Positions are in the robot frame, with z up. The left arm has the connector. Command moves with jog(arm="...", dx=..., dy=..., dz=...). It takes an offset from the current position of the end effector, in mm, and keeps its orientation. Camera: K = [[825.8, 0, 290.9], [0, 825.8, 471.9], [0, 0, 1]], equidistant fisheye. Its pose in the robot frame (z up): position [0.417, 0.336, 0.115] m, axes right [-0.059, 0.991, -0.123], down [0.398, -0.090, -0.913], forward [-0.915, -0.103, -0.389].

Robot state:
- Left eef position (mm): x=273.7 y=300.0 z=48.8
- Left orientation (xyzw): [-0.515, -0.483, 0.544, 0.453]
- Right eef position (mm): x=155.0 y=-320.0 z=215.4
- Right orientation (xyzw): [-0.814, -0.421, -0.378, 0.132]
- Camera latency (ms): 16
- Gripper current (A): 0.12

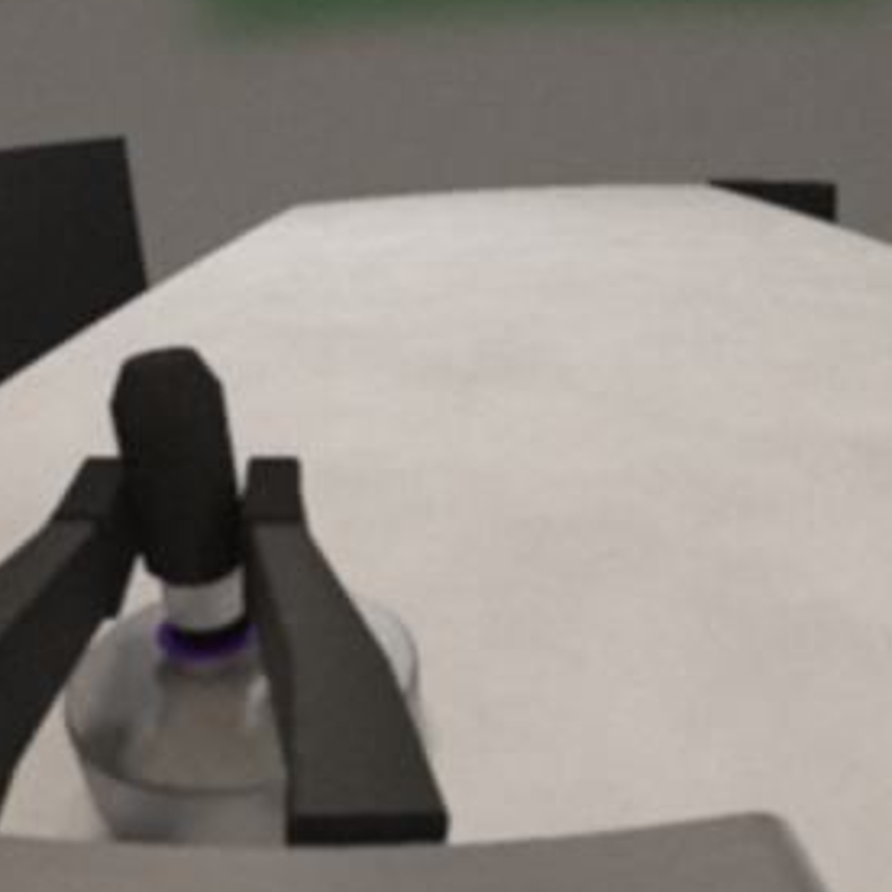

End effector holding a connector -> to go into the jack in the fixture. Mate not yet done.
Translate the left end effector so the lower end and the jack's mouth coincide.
jog(arm="left", dx=0.2, dy=0.0, dz=-2.6)
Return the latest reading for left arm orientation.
[-0.515, -0.483, 0.544, 0.453]
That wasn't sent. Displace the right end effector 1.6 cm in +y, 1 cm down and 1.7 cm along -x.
jog(arm="right", dx=-17.0, dy=16.0, dz=-10.0)
